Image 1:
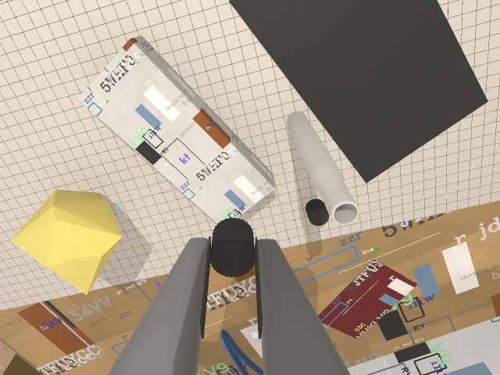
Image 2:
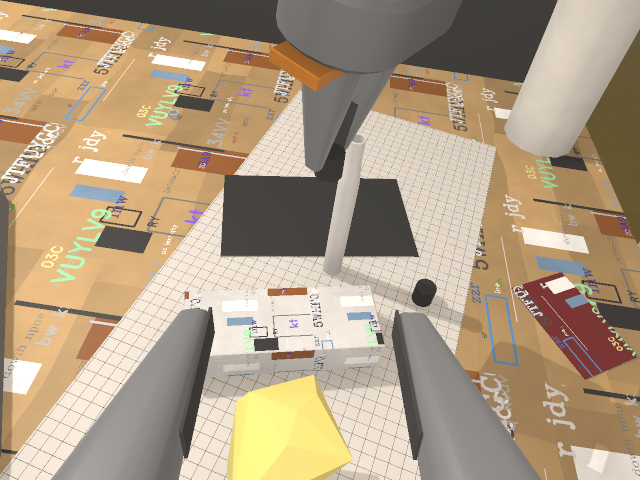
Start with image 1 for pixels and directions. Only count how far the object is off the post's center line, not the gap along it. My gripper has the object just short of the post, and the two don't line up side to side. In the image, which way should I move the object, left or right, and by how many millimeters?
Right, 44.4 mm

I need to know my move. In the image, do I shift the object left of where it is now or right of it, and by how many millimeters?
Right of it, 44.4 mm
